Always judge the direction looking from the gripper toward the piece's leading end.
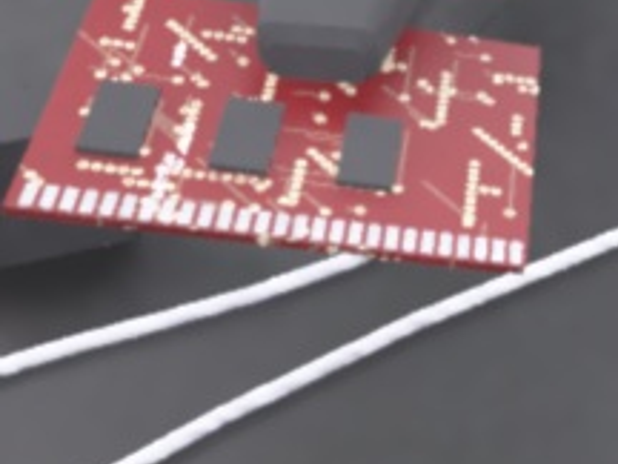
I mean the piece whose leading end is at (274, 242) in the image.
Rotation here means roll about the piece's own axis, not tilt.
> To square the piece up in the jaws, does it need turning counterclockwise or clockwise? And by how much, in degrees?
10 deg clockwise
